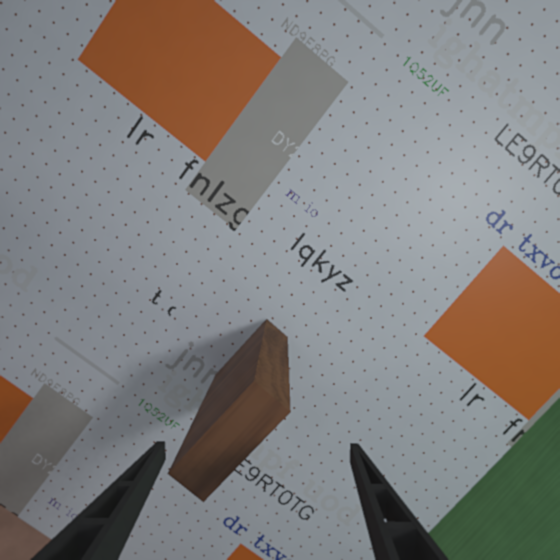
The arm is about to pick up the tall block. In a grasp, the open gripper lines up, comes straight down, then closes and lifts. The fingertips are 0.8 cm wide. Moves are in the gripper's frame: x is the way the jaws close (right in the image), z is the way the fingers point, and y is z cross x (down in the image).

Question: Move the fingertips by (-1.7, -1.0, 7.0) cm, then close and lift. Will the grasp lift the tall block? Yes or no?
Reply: No

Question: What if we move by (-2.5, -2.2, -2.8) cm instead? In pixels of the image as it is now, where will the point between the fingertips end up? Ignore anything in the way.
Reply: (167, 441)

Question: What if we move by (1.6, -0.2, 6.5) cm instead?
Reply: (292, 376)
